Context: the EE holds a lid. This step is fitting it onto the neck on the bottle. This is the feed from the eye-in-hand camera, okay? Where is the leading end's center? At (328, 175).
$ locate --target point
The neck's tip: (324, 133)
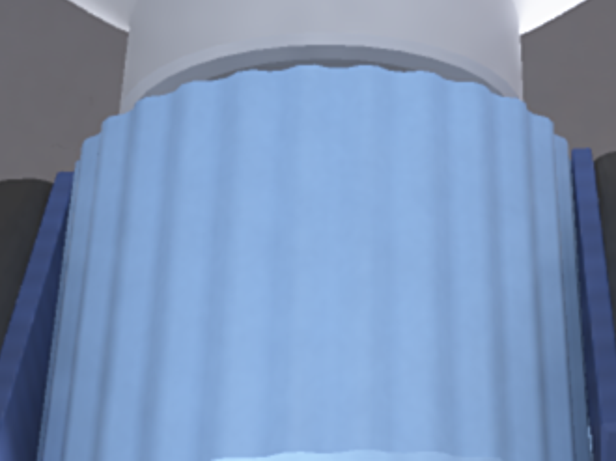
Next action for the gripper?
It's lined up and straight, so push it straight on.
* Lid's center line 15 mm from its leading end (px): (323, 360)
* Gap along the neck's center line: 3.6 mm
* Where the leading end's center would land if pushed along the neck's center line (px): (329, 134)
